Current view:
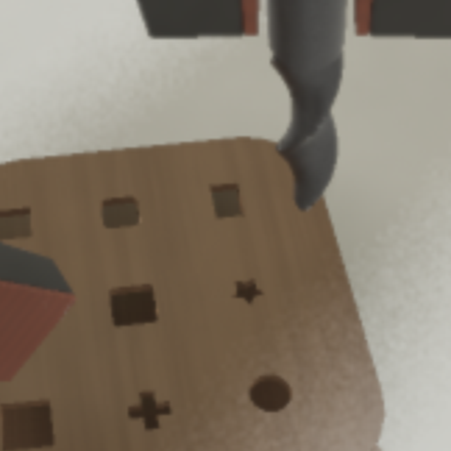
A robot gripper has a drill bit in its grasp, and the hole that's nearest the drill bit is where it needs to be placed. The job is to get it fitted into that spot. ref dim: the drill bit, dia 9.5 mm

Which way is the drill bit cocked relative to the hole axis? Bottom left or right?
Right

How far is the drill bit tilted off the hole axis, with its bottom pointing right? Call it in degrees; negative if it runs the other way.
+4

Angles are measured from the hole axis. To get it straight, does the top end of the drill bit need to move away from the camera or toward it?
Away

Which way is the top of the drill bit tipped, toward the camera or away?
toward

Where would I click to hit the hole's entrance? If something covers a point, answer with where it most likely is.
(270, 393)

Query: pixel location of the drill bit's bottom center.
(306, 184)

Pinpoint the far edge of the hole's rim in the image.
(274, 374)

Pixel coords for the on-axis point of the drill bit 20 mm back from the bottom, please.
(306, 124)

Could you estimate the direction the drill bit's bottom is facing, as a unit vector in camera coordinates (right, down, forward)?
[0.00, 0.45, 0.90]

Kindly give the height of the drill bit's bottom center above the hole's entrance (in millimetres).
77

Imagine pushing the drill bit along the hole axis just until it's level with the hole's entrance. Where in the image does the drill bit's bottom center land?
(267, 391)
